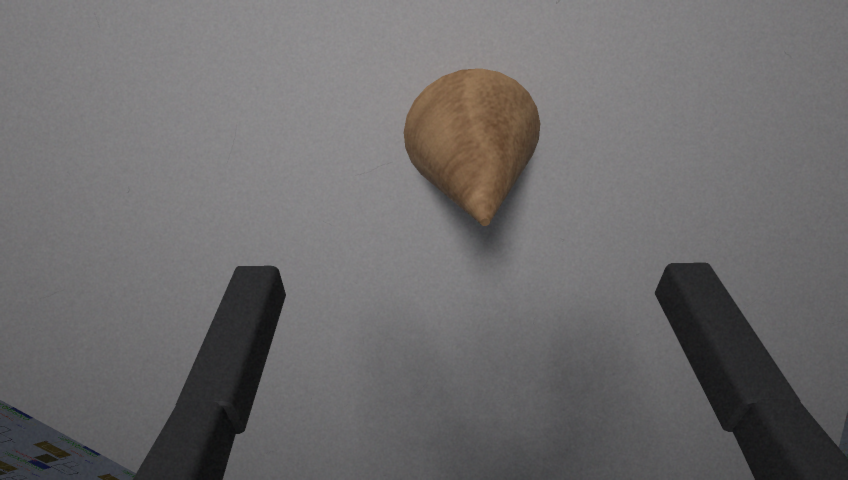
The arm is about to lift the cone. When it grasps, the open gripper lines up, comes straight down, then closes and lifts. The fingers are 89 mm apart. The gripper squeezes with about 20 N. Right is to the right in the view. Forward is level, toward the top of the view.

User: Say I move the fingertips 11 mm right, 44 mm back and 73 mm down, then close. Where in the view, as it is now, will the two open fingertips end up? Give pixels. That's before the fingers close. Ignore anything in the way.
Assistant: (370, 231) and (585, 230)

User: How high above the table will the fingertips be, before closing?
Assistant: 40 mm

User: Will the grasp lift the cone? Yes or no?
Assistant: No
